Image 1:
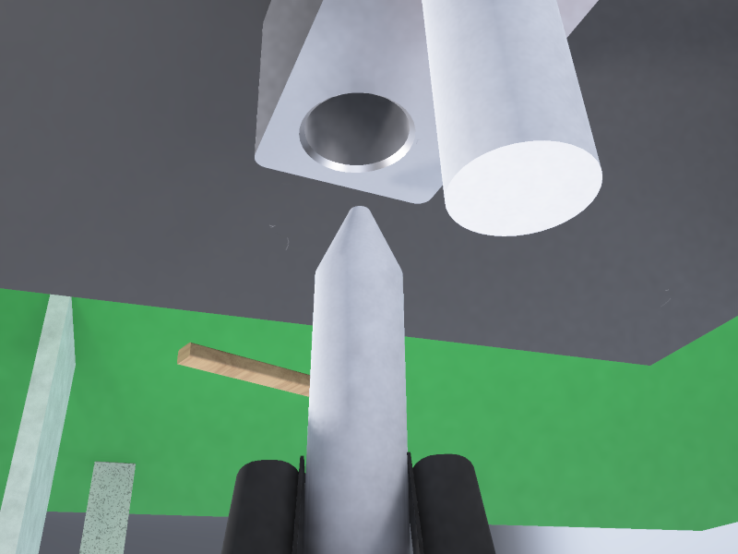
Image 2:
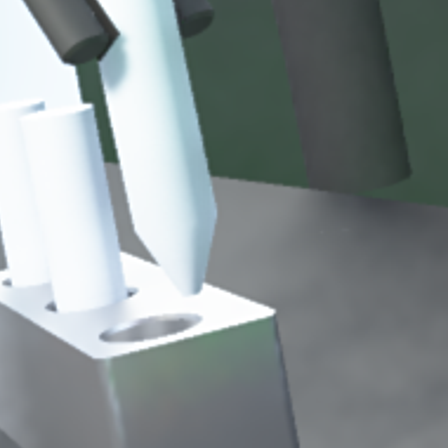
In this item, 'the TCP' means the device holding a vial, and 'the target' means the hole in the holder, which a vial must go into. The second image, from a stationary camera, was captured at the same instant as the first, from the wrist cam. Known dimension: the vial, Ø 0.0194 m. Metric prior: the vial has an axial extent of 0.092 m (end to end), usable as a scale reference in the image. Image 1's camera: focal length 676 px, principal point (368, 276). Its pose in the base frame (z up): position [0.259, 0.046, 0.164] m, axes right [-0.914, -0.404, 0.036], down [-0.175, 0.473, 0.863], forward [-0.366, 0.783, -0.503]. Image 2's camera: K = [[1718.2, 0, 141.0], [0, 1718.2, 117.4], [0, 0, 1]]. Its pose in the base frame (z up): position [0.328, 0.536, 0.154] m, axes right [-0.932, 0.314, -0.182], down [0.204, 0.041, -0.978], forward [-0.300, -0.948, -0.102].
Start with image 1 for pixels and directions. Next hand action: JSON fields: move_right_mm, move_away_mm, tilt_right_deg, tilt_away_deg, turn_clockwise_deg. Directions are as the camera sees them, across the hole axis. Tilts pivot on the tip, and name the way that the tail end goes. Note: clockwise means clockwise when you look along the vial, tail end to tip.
{"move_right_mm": 0.1, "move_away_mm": -16.3, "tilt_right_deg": 2, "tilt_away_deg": 0, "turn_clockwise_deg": 0}
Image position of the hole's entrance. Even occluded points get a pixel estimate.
(357, 135)
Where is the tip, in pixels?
(359, 212)
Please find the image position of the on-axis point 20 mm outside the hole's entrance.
(360, 209)
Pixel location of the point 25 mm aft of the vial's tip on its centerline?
(358, 306)
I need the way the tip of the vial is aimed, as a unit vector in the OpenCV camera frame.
[0.00, -0.86, 0.50]
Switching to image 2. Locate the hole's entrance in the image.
(151, 327)
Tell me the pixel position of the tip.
(191, 293)
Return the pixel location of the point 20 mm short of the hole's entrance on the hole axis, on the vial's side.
(136, 246)
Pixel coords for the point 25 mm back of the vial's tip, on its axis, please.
(169, 189)
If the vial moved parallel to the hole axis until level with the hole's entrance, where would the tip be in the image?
(198, 330)
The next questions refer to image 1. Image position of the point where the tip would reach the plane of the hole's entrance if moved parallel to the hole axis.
(358, 181)
